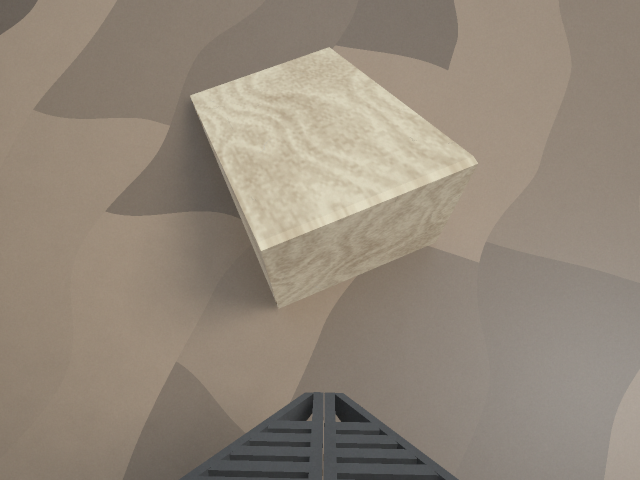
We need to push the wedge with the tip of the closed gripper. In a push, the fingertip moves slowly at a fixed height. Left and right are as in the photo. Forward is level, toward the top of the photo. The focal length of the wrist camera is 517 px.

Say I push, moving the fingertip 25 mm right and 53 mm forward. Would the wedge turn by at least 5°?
Yes
